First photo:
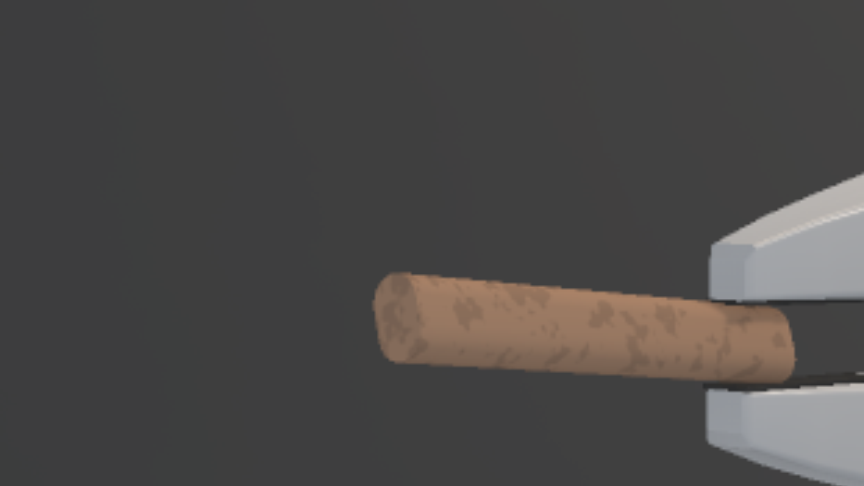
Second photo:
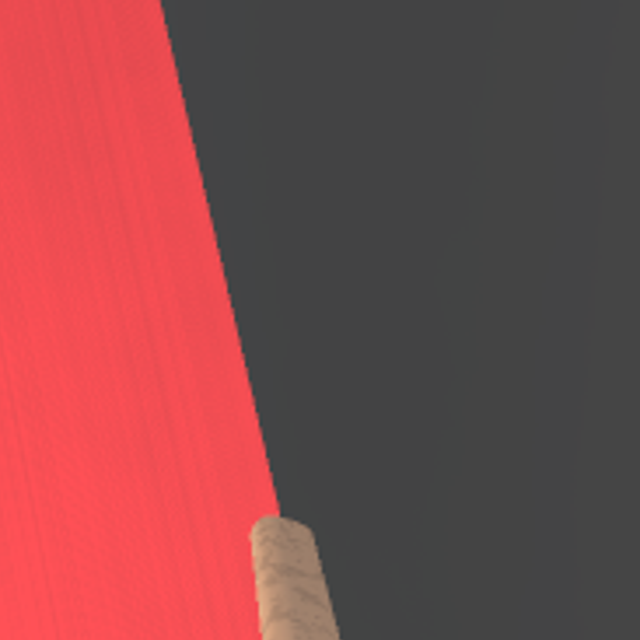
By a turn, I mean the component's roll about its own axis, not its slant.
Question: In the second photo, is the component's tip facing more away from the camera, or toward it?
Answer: Away

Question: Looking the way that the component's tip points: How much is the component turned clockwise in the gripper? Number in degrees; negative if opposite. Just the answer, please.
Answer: 20
